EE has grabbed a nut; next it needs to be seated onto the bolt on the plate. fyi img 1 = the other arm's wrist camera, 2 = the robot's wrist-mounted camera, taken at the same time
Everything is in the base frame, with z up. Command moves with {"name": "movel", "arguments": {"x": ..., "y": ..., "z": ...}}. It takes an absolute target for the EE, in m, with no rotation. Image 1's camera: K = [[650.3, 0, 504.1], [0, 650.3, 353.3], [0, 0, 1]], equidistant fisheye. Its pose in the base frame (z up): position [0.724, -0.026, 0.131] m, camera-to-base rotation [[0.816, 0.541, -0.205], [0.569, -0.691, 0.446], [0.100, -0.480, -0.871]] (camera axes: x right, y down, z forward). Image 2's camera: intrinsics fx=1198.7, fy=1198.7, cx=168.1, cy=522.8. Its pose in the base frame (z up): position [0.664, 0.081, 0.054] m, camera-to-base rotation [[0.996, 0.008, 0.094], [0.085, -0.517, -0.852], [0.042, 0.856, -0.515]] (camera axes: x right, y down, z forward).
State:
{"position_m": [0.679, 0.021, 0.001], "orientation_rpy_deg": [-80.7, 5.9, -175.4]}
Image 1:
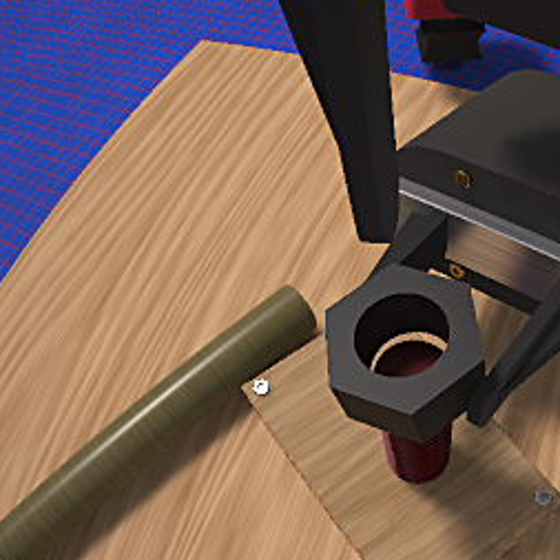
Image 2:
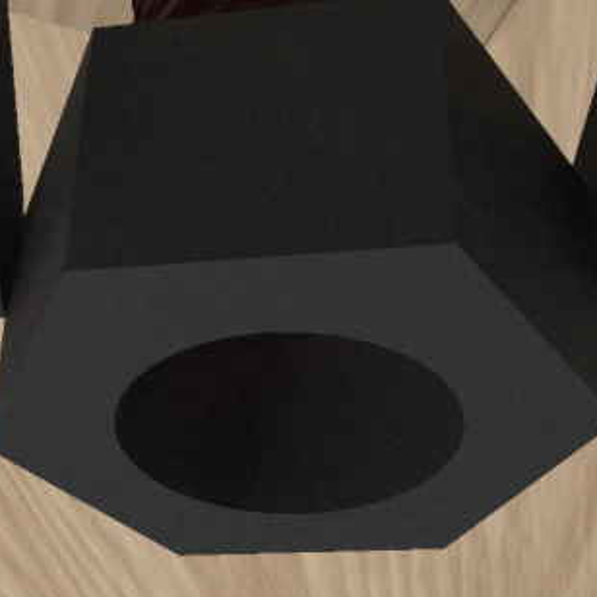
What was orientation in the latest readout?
[-80.7, 5.9, -175.4]
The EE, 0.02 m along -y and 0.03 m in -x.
{"name": "movel", "arguments": {"x": 0.649, "y": 0.001, "z": 0.001}}
